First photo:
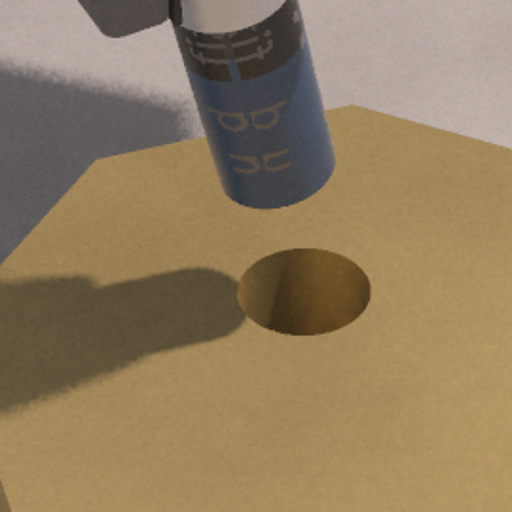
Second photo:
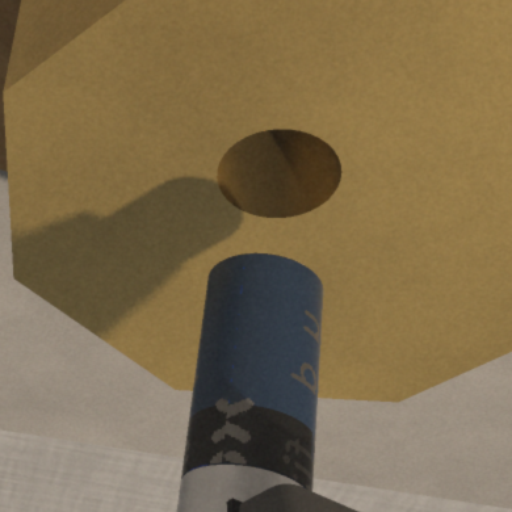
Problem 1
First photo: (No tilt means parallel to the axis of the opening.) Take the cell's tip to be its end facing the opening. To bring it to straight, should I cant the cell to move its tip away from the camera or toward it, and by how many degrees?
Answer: Tip toward the camera, 5°
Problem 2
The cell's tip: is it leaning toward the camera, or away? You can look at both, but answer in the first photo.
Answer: away
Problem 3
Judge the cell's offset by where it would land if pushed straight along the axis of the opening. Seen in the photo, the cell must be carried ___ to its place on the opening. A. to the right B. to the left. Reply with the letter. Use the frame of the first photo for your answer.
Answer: A
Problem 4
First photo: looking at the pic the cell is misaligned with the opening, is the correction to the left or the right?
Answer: to the right
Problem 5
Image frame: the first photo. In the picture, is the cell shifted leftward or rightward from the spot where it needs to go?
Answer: It's shifted leftward.
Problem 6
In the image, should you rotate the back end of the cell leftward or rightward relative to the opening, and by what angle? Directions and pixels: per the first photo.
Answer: Rightward, 10°
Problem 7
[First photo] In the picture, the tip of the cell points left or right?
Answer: right
